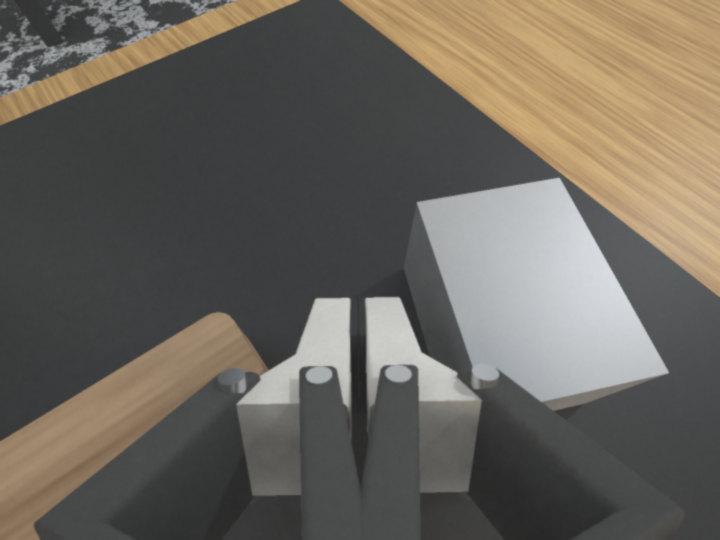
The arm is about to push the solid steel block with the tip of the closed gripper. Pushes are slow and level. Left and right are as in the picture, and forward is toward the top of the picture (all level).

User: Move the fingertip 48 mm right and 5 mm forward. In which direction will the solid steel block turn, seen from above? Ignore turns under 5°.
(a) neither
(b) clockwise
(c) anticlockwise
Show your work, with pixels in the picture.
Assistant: The push goes from (358, 336) to (535, 319).
In the picture, it goes mostly right.
The center of mass is at (505, 308).
The push's line passes below the center of mass.
Pushing right, below the center of mass, turns it counterclockwise.
Answer: c
